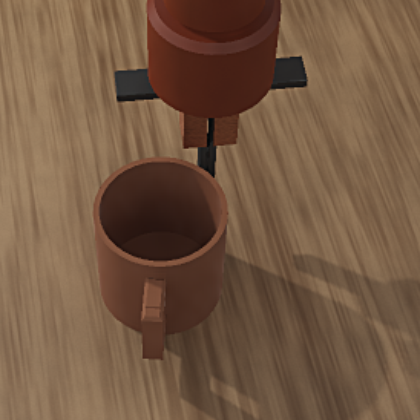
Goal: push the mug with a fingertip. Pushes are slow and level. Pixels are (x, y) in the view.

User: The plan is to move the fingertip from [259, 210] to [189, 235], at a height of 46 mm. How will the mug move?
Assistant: It slides along with almost no turn.

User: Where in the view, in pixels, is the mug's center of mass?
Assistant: [160, 261]

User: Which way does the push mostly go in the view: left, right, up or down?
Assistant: left
